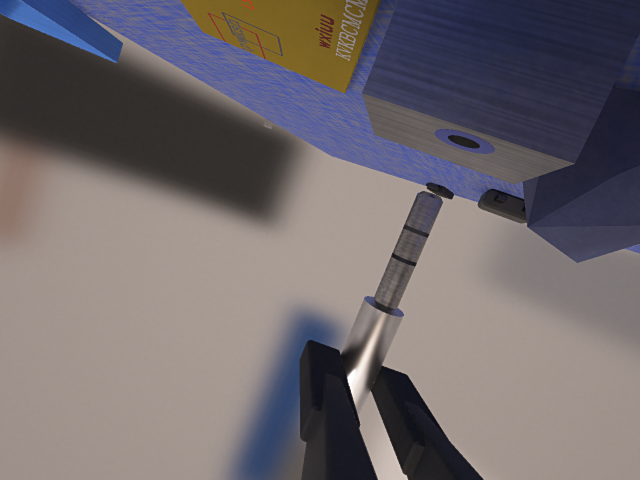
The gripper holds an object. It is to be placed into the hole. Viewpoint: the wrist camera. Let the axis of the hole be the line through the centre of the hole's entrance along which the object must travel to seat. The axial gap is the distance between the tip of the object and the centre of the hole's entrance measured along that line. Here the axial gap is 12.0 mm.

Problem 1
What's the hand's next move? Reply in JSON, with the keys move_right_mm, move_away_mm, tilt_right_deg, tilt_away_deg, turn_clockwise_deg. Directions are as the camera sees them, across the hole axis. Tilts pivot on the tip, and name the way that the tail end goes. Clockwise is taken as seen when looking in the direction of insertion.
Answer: {"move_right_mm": 1.7, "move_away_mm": -6.5, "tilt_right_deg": -1, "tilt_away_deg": -1, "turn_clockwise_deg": 0}
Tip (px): x=431, y=194
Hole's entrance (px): x=463, y=141
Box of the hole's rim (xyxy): [447, 134, 480, 148]
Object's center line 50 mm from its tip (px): x=354, y=374
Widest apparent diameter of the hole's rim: 34 px
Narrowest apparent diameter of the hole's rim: 9 px
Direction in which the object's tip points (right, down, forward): [0.35, -0.92, -0.15]
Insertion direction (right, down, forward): [0.37, -0.92, -0.13]
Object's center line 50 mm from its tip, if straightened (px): x=351, y=374
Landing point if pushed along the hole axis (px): x=453, y=146
